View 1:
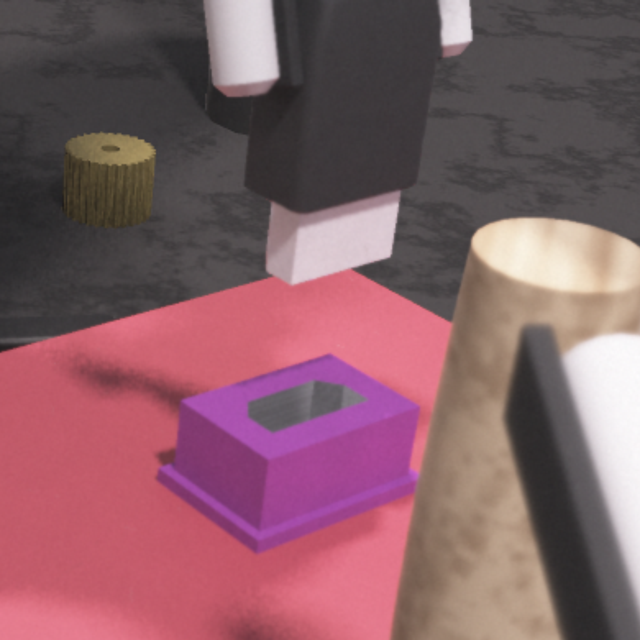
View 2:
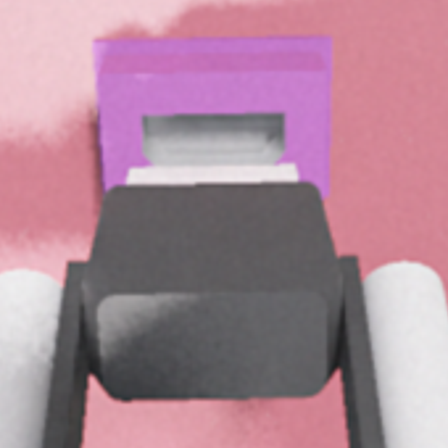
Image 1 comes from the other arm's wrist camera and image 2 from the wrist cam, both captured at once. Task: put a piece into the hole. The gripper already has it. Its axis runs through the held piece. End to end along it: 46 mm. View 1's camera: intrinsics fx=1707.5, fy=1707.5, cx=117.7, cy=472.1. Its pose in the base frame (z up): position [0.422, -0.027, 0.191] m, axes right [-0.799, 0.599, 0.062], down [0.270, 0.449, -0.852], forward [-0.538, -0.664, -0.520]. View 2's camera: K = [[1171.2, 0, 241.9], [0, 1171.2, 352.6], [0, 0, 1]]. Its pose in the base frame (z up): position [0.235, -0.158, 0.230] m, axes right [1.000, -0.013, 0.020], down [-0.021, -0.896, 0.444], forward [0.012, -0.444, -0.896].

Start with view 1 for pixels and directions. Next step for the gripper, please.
It's lined up and straight, so push it straight in.
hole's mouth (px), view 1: (301, 403)
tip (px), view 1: (320, 260)
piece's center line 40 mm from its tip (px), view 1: (352, 21)
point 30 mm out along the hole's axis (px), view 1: (322, 244)
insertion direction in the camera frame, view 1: [-0.06, 0.85, 0.52]
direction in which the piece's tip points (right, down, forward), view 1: [-0.06, 0.85, 0.52]
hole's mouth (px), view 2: (214, 145)
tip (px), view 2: (213, 201)
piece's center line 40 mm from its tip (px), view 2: (213, 324)
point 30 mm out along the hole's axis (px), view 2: (213, 208)
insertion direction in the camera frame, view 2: [-0.02, -0.44, 0.90]
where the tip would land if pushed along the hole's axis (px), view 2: (213, 145)
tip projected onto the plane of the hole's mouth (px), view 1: (301, 403)
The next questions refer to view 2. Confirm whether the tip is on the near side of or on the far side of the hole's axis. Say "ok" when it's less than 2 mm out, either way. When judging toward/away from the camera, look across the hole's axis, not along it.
ok
